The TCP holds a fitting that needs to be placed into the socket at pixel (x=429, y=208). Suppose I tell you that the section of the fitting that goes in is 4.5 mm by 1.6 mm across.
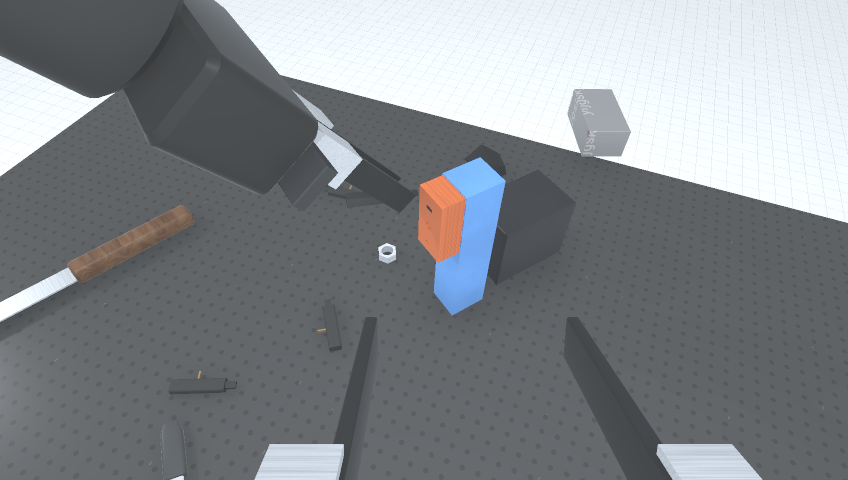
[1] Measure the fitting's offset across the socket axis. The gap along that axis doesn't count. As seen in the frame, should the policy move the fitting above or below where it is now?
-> Below
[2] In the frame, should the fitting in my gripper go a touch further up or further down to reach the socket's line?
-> down
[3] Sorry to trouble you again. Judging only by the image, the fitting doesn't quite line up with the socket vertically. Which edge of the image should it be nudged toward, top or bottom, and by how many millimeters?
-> Bottom, 10.7 mm
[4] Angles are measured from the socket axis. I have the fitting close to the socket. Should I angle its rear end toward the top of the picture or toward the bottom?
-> Bottom
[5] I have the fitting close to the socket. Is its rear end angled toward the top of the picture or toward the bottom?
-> Top
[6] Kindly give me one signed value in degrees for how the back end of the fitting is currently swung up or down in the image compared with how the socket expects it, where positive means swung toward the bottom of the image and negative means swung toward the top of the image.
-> -17°
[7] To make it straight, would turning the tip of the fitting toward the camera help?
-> No
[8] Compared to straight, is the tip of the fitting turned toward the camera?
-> Yes
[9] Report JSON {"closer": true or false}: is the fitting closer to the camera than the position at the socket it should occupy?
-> {"closer": false}
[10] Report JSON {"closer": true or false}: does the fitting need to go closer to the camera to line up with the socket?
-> {"closer": true}
